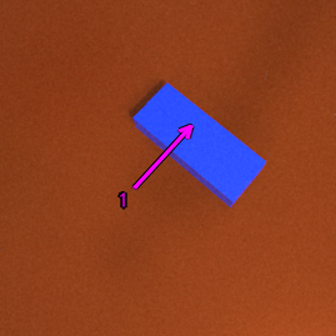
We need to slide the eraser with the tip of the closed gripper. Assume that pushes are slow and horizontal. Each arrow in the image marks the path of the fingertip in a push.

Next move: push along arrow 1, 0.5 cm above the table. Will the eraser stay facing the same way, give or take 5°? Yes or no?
No
